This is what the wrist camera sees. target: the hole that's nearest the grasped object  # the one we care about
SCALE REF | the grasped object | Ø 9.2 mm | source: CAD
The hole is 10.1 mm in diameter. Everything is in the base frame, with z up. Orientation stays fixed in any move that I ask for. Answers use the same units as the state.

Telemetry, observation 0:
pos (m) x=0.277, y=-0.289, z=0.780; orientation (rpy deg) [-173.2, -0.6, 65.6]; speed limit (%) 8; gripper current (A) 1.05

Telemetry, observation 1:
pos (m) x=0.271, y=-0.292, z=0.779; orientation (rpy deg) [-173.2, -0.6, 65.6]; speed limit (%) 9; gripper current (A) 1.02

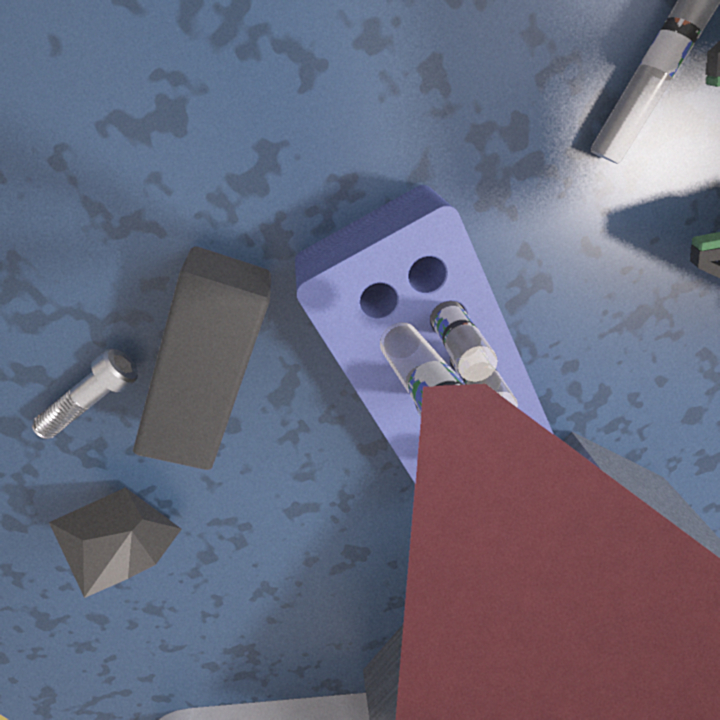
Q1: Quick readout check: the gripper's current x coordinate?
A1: 0.271
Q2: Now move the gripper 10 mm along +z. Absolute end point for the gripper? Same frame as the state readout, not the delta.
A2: x=0.271, y=-0.292, z=0.789
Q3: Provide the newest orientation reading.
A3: [-173.2, -0.6, 65.6]
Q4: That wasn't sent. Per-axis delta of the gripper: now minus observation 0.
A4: x=-0.006, y=-0.003, z=-0.001
